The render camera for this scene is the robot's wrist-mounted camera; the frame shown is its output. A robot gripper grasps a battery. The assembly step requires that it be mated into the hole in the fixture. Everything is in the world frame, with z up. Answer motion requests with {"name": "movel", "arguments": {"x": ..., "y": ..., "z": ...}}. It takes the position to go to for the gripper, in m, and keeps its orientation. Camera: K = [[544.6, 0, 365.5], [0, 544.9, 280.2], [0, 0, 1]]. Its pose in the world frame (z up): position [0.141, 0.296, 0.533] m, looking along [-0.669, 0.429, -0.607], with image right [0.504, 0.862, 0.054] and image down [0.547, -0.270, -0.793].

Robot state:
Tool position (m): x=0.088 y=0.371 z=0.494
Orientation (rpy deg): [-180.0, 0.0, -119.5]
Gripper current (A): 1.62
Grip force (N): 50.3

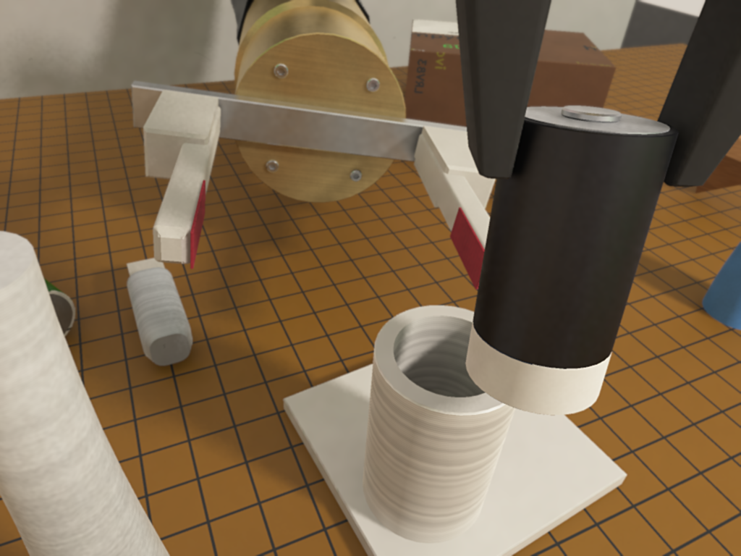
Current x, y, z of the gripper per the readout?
x=0.088 y=0.371 z=0.494
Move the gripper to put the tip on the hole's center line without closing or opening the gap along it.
{"name": "movel", "arguments": {"x": 0.065, "y": 0.370, "z": 0.494}}
